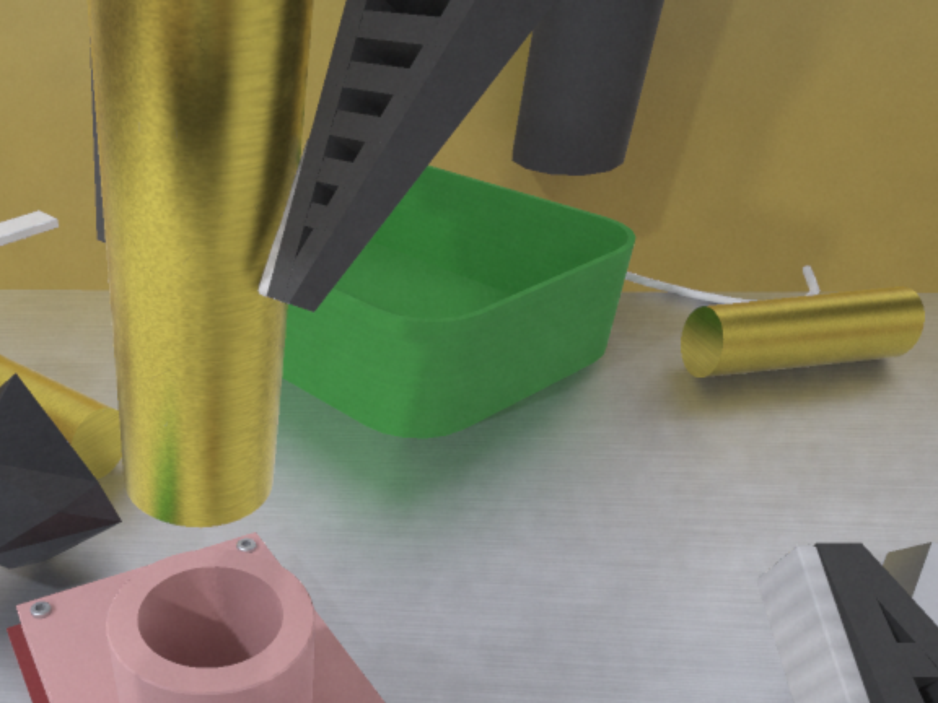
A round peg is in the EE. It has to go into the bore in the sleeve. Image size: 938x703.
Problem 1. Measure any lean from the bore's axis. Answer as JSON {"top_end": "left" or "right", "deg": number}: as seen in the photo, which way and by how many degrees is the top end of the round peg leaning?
{"top_end": "right", "deg": 3}
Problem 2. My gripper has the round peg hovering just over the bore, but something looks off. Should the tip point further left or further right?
Further right.
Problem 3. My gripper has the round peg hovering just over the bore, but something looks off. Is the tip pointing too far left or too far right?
Too far left.
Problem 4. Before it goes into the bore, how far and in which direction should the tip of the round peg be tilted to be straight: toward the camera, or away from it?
5° toward the camera
